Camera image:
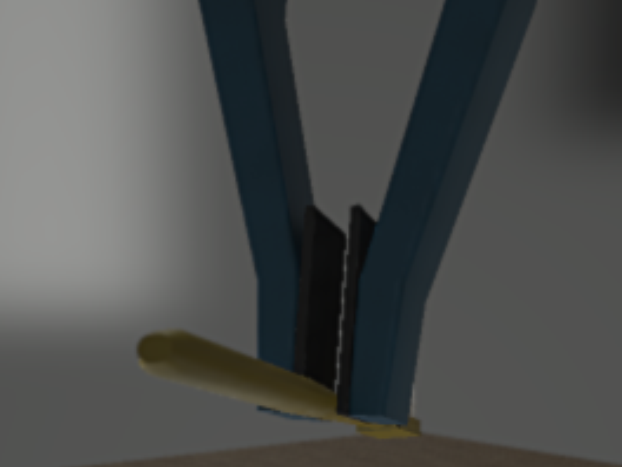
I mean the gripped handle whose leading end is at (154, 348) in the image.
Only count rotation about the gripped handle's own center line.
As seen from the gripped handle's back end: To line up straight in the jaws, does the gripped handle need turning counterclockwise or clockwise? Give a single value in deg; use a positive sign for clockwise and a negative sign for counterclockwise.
-7
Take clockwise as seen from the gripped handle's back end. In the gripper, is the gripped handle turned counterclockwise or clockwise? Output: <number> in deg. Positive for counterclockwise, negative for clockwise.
-7
